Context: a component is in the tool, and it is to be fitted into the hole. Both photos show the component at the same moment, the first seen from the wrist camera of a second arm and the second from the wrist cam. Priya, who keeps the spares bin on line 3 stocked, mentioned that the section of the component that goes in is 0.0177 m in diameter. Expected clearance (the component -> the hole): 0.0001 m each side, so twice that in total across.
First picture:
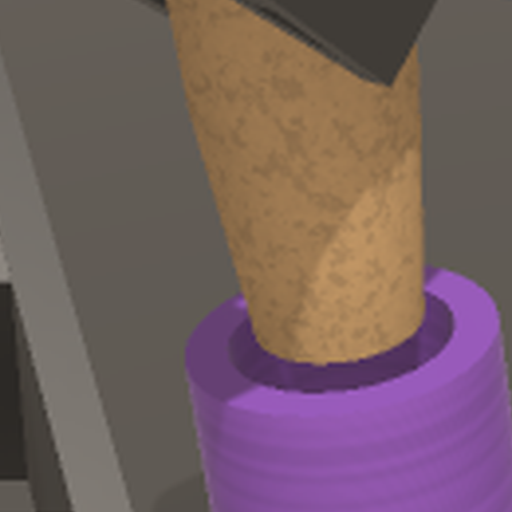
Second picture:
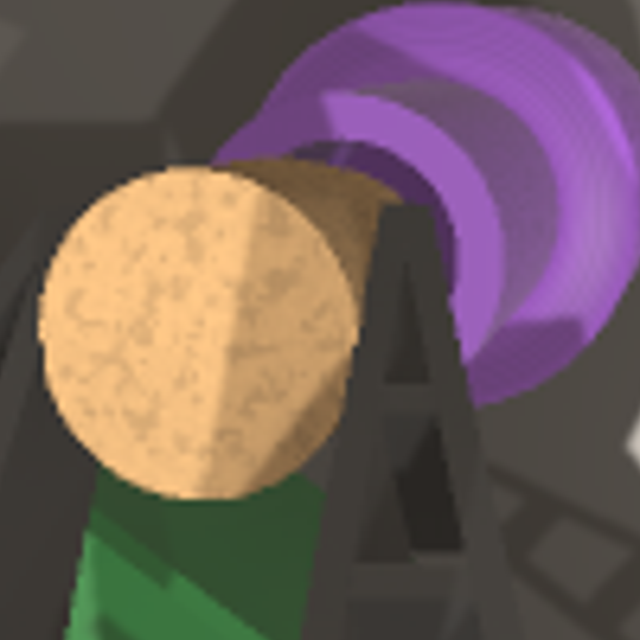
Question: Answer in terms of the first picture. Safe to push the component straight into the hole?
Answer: Yes. It's lined up and straight, so guide it straight in.
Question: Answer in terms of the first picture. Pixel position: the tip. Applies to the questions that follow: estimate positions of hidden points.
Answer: [339, 320]
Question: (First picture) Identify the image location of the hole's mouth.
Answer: [340, 334]
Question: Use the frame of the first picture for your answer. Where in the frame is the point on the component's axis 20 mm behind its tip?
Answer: [302, 86]
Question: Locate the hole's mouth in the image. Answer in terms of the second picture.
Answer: [340, 258]
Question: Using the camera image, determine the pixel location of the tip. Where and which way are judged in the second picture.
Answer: [337, 258]
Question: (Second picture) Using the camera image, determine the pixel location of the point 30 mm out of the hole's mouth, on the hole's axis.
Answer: [242, 311]
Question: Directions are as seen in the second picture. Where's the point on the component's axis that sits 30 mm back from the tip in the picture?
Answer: [238, 313]
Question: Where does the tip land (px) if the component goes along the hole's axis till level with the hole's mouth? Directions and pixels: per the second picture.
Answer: [340, 257]
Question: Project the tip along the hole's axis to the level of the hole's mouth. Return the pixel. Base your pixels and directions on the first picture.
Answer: [341, 334]
